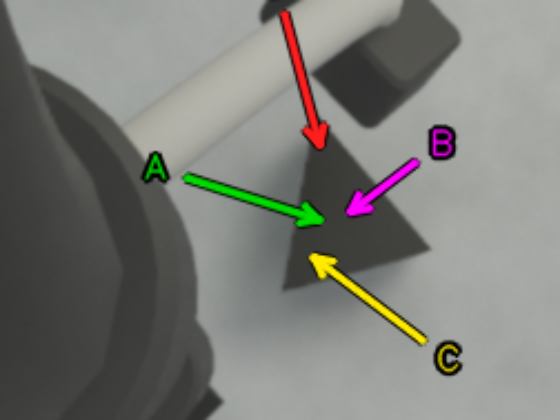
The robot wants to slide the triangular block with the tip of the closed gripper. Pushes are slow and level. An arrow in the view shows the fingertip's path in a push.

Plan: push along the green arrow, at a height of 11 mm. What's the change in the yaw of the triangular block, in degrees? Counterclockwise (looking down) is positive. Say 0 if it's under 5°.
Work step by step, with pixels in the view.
The push goes from (187, 177) to (319, 219).
In the view, it goes mostly right.
The center of mass is at (339, 222).
The push's line passes through the center of mass.
Pushing right, through the center of mass, slides it with almost no turn.
Answer: 0
